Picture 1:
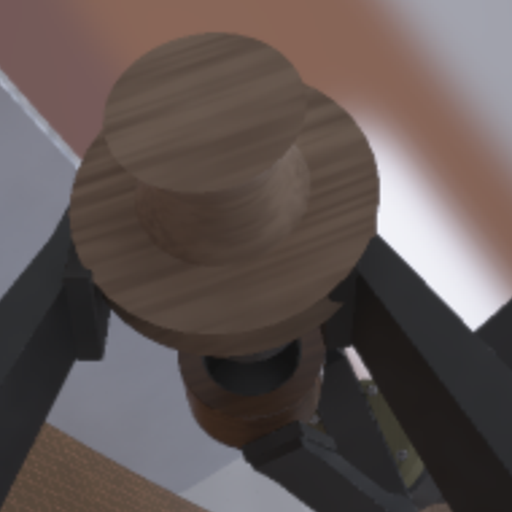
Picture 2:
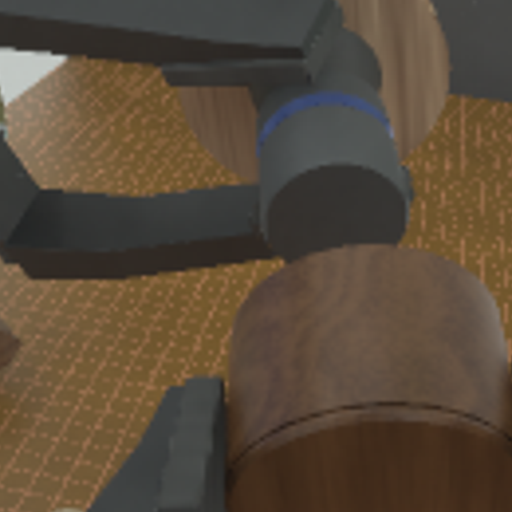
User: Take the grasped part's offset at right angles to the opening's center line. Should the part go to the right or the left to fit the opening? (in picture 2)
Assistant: It should go to the right.
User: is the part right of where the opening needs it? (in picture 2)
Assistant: no
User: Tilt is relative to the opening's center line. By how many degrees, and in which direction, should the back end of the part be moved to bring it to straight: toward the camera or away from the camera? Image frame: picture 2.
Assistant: 4.6°, toward the camera
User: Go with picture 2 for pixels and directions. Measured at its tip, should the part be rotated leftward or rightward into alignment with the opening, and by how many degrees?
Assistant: Leftward, 3.2°
